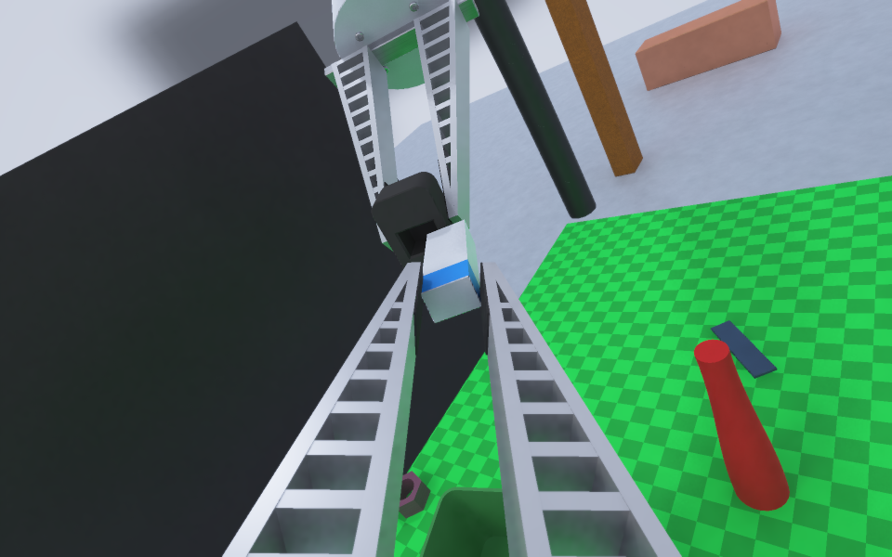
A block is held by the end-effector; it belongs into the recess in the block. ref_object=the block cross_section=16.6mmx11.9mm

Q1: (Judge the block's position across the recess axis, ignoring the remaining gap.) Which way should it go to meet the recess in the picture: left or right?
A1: Left
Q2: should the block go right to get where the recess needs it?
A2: no
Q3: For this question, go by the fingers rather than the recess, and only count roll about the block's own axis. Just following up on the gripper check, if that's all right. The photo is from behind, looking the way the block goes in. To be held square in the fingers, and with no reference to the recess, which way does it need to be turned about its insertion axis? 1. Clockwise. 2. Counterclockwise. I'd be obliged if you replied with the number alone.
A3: 1
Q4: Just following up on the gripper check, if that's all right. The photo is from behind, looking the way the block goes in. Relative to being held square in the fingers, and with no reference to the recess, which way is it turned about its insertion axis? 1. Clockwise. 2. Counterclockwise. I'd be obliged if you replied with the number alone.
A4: 2
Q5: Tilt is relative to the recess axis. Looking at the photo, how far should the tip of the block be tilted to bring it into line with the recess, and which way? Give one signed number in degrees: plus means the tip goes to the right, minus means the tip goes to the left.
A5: 3.6°
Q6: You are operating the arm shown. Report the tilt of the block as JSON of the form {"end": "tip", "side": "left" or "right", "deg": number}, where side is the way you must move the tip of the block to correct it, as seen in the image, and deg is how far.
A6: {"end": "tip", "side": "right", "deg": 3.6}
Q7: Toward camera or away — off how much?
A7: 7 mm toward the camera.
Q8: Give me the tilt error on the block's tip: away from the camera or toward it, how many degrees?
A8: Away from the camera, 9.4°
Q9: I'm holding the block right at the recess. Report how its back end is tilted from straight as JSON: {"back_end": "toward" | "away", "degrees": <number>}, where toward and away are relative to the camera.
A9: {"back_end": "toward", "degrees": 9.4}
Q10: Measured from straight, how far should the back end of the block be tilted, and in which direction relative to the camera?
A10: 9.4°, away from the camera
